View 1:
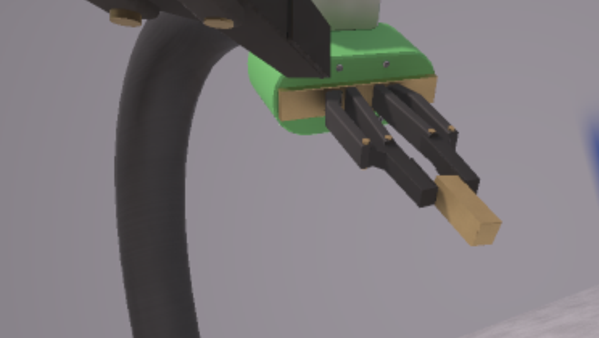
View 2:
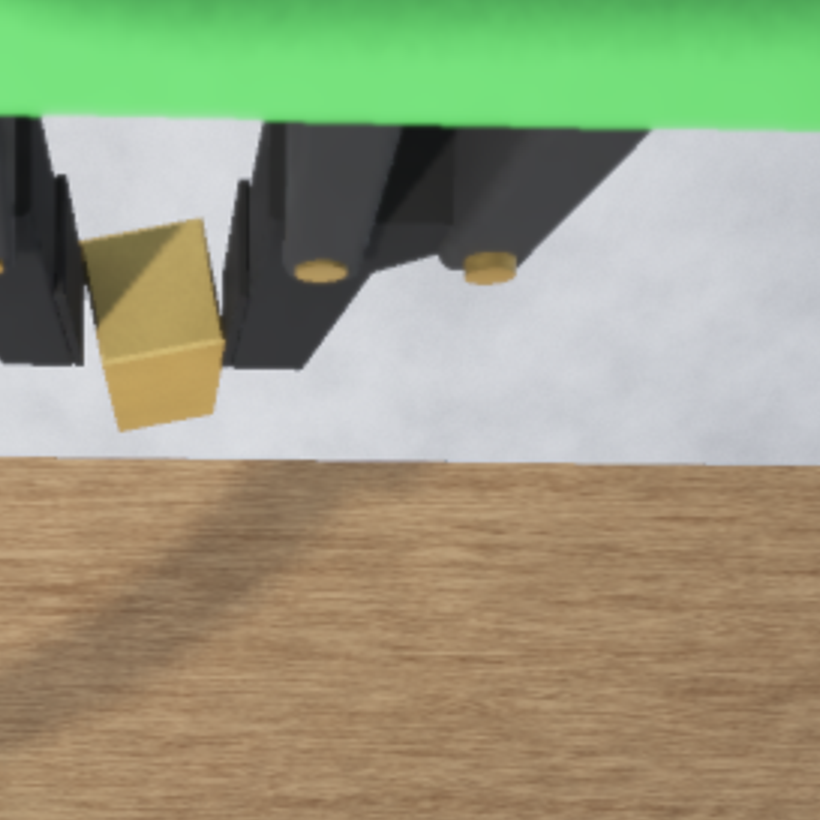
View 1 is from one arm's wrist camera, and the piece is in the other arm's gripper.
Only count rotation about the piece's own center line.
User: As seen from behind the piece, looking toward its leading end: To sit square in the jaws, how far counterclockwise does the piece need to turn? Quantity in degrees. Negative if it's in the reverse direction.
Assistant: -12
